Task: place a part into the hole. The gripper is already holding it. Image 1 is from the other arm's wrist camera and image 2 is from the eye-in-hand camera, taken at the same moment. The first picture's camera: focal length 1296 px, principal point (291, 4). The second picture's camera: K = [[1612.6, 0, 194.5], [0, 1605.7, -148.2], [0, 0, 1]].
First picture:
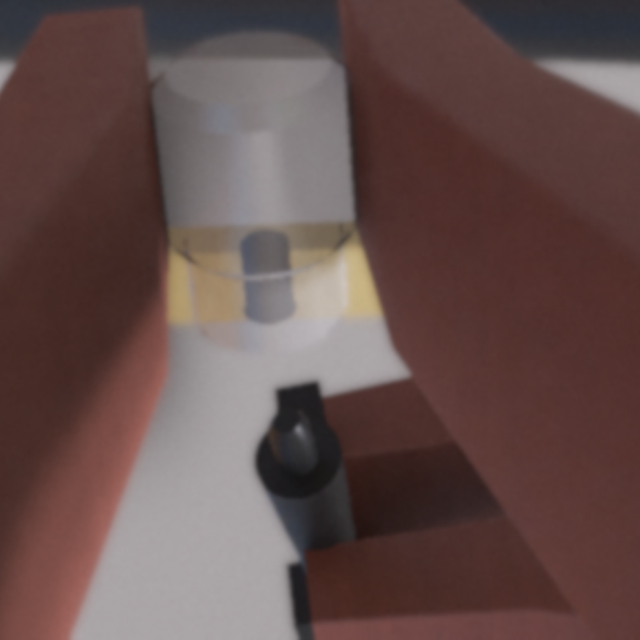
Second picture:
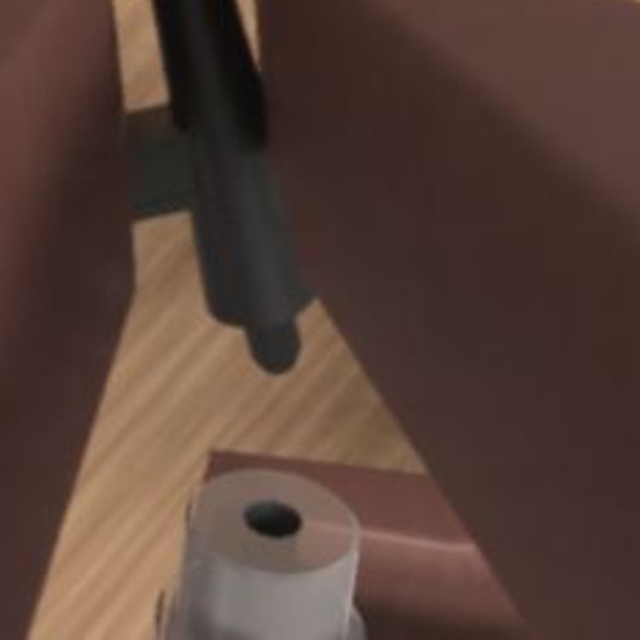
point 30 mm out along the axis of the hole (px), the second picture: (319, 164)
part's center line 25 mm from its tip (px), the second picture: (212, 80)
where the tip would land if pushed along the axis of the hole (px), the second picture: (258, 522)

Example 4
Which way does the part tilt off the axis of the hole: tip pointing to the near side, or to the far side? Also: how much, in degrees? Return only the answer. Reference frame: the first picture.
near side, 18.5 degrees

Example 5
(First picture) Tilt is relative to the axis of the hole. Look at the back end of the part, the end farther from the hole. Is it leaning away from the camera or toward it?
Away
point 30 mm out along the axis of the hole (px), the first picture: (293, 559)
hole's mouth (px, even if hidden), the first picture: (270, 307)
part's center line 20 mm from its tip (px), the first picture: (317, 518)
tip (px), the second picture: (279, 363)

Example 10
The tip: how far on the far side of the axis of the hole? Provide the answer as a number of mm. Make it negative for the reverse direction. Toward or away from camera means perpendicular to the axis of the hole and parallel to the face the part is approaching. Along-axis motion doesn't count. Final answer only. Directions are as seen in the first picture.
1.2

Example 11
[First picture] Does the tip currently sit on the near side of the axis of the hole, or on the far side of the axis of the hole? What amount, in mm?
far side, 1.2 mm
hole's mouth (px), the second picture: (273, 519)
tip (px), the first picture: (285, 420)

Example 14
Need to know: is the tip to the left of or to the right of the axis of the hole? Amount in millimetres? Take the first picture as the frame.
right, 0.5 mm
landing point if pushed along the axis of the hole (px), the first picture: (275, 299)

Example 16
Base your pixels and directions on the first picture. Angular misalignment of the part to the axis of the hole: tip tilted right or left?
left

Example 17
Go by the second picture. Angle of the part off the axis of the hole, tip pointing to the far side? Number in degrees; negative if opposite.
10.8
